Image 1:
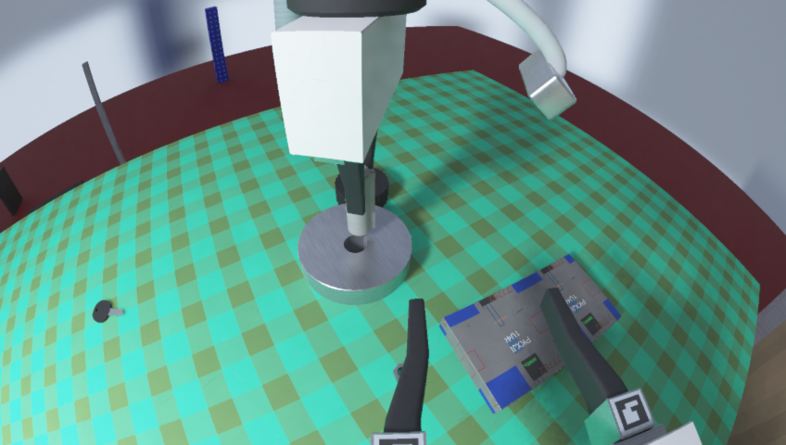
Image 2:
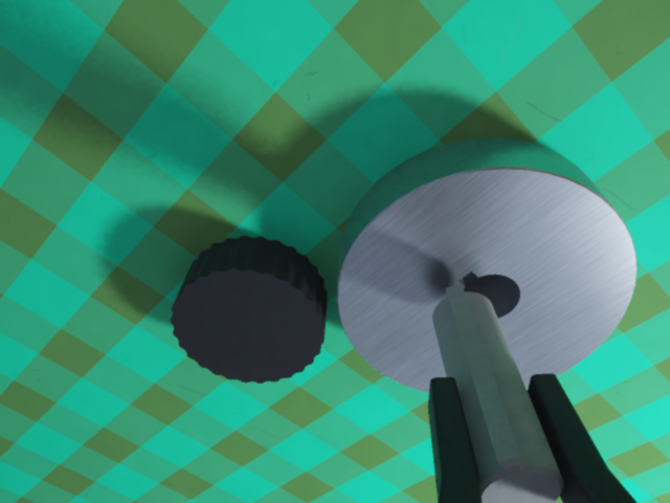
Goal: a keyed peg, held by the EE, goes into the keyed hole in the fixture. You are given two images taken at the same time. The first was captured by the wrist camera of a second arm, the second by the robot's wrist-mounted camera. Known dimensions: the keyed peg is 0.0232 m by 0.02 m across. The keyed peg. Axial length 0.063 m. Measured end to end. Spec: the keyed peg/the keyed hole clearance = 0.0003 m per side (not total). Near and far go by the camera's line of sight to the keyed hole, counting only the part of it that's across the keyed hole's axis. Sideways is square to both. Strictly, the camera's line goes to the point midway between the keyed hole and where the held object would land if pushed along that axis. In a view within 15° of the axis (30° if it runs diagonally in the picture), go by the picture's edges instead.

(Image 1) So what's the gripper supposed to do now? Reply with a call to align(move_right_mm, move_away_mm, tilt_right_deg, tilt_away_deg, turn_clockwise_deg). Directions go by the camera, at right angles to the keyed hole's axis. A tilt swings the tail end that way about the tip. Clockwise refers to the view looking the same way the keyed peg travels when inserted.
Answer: align(-4.2, -10.3, 1, 3, -26)
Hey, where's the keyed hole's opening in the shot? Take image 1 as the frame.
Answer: (355, 243)
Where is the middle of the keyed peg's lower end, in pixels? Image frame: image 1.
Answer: (359, 227)
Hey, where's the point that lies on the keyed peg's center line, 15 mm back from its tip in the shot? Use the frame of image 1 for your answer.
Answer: (358, 216)
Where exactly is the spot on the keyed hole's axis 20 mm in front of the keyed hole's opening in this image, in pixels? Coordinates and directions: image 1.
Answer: (354, 228)
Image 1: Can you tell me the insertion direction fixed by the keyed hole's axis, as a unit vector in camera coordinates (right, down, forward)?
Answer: [-0.05, 0.70, 0.71]
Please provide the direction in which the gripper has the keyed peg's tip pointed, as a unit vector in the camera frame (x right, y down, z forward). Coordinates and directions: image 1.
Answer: [-0.04, 0.66, 0.75]
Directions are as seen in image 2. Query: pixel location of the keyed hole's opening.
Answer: (489, 298)
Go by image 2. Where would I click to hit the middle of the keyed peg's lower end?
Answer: (462, 313)
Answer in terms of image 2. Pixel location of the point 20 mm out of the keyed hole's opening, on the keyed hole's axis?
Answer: (503, 338)
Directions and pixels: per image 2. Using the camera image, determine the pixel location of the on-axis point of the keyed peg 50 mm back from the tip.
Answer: (504, 445)
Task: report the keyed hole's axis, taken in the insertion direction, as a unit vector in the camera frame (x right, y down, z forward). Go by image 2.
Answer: [0.04, -0.57, 0.82]
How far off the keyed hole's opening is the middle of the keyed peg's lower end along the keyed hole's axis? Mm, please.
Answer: 9.1 mm
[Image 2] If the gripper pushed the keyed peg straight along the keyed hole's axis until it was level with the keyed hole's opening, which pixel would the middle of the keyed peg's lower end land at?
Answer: (457, 295)
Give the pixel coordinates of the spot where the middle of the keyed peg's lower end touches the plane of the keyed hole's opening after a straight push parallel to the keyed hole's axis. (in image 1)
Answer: (359, 234)
